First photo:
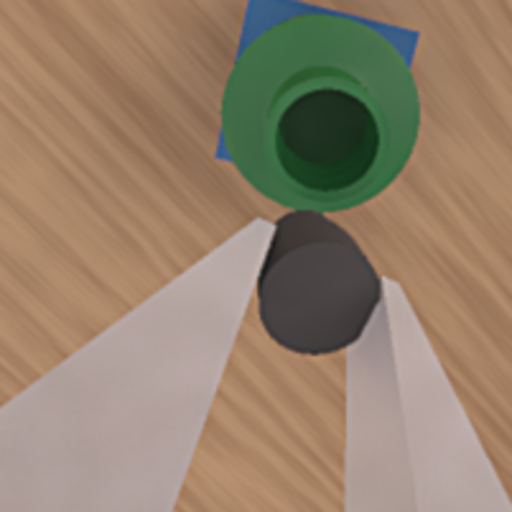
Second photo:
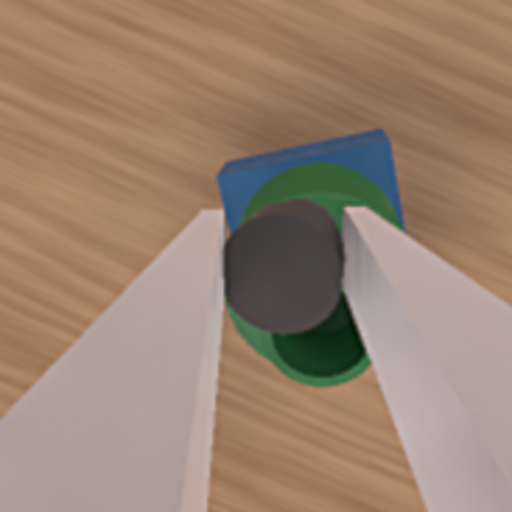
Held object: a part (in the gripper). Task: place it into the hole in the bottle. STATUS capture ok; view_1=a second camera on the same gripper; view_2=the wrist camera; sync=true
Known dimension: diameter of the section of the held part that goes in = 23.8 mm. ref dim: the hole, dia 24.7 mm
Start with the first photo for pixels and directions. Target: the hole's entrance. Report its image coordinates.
(327, 141)
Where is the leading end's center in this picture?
(302, 244)
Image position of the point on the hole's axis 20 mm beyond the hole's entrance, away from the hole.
(332, 161)
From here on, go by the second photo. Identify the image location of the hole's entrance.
(321, 333)
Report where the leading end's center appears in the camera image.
(299, 236)
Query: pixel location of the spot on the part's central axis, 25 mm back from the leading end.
(281, 271)
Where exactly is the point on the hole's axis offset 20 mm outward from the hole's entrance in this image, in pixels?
(322, 371)
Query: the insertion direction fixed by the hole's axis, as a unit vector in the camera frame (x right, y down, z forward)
[0.11, -0.30, 0.95]
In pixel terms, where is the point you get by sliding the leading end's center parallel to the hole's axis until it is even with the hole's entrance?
(299, 234)
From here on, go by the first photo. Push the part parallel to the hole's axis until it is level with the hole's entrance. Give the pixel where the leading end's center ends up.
(302, 242)
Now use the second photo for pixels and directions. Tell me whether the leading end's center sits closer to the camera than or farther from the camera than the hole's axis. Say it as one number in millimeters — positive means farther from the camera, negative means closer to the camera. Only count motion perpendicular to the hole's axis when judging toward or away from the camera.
-25.4
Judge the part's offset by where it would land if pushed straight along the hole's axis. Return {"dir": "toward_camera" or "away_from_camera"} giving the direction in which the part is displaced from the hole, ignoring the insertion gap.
{"dir": "toward_camera"}
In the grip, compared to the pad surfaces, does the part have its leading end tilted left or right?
right
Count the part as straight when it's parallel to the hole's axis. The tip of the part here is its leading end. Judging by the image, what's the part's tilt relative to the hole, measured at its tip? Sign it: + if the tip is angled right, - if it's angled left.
8°
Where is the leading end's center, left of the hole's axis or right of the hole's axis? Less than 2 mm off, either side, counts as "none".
left
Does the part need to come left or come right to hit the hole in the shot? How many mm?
Right, 5.2 mm
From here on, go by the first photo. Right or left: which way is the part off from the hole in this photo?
It's off to the left.
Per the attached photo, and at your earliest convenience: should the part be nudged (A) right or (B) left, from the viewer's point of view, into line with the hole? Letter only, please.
A
